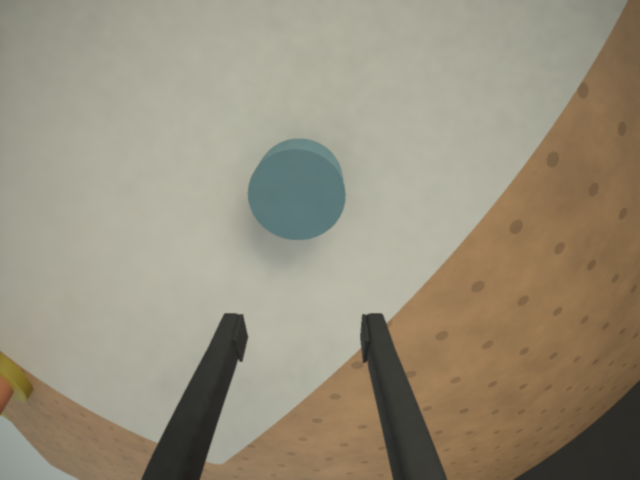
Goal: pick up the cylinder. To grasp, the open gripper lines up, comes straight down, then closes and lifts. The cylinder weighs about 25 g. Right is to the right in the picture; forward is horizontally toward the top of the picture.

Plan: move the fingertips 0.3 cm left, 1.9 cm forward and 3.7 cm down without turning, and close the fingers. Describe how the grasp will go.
The fingers miss it, and close on air.

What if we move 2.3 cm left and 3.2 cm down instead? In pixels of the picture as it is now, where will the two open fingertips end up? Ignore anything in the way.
[216, 281] and [310, 282]

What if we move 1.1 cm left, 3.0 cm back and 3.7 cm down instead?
[246, 316] and [332, 317]

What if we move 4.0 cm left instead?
[167, 320] and [270, 325]

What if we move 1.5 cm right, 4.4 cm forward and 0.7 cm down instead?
[274, 229] and [406, 228]
